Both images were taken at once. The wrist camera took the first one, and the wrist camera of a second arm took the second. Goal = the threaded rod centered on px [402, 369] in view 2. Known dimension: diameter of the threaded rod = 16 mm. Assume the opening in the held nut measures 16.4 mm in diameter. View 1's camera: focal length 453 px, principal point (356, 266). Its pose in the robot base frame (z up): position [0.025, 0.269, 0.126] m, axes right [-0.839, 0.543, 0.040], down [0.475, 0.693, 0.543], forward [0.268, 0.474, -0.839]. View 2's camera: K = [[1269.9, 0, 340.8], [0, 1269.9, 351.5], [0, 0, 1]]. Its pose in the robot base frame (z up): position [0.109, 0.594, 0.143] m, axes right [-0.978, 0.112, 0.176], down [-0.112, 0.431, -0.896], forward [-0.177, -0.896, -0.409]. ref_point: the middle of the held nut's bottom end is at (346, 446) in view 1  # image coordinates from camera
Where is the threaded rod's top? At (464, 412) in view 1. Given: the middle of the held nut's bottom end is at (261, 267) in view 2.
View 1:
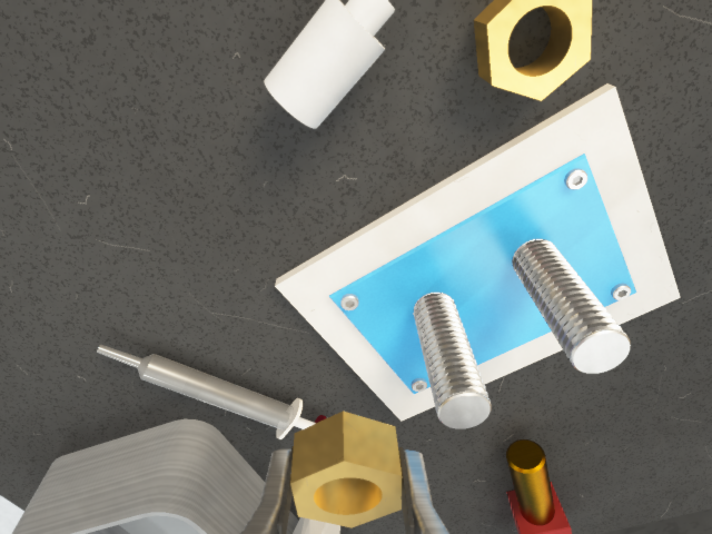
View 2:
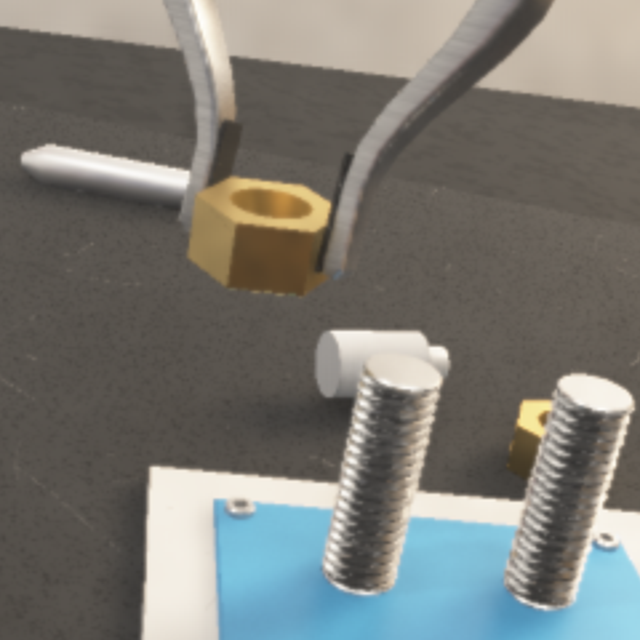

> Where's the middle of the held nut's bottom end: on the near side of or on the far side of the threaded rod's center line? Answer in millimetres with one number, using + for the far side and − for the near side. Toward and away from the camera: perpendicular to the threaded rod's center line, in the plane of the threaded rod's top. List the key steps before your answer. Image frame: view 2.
View 2: leading end at (261, 267), threaded rod at (402, 369)
View 1: leading end at (346, 446), threaded rod at (464, 412)
Let g be the gap along the axis, d the offset away from view 2's camera, and s the offset to the right in view 2
s ≈ -31.1 mm
In view 2 it looks 14.0 mm out along the axis: 0.91 g + 0.41 d + 0.03 s = 14.0
In view 1 it looks 1.2 mm out along the axis: 0.79 g - 0.61 d - 0.05 s = 1.2
Solving: g = 10.2 mm, d = 13.8 mm
So: 13.8
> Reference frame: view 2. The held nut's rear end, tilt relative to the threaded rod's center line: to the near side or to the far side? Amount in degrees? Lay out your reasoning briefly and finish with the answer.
If it were straight, the held nut would be seen about 69° from end-on
It's seen about 68° from end-on
Its rear end leans 69 - 68 = 1° to the near side, so its leading end points to the far side
So: 1° to the near side
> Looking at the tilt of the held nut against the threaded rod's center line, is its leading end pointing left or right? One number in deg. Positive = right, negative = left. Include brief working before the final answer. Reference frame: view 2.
Leading end at (261, 267)
10 mm back along its center line: (268, 220)
If it were straight, that would be at (269, 220)
The difference has a component of 0.4 px left
At about 5.09 px/mm, that's 0.4 / 5.09 = 0.1 mm
Its rear end leans asin(0.1 / 10) = 1° that way, so its leading end points right
So: 1
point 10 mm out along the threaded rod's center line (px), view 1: (473, 443)
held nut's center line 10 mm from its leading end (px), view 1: (347, 482)
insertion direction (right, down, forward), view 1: [-0.04, -0.54, 0.84]
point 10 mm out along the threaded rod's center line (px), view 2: (413, 323)
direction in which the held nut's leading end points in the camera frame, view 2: [-0.17, 0.89, 0.43]
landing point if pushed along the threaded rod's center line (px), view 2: (254, 313)
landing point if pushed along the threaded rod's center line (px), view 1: (345, 414)
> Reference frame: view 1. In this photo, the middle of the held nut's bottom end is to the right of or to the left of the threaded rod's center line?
left
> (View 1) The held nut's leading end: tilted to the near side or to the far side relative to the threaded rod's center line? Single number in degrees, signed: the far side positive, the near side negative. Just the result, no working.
-1
